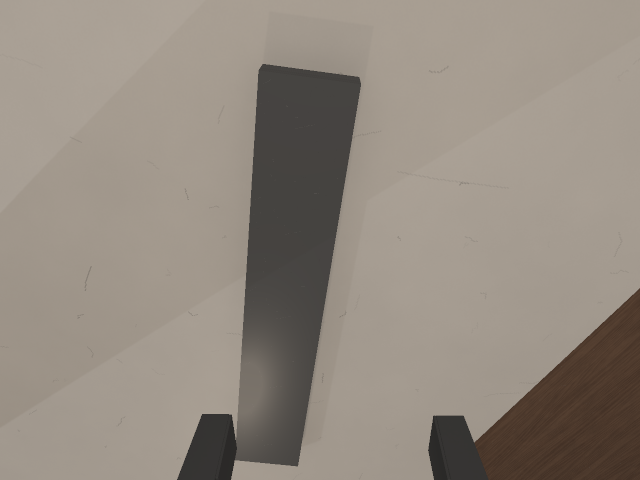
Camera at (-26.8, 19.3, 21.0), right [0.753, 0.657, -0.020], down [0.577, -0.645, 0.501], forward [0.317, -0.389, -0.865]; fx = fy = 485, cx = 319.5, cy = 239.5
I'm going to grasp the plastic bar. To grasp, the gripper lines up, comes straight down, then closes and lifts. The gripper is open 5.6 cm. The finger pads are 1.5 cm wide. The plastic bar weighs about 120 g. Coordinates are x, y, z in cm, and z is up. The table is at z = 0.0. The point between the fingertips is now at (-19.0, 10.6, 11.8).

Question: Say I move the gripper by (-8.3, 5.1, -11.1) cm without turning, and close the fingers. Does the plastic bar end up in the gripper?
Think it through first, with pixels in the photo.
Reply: Open fingertips: (188, 32) and (331, 30)
Their height above the table: 0.7 cm
Way in: clear.
Between the pads: nothing. They close 0.6 cm to the side of it.
Answer: No
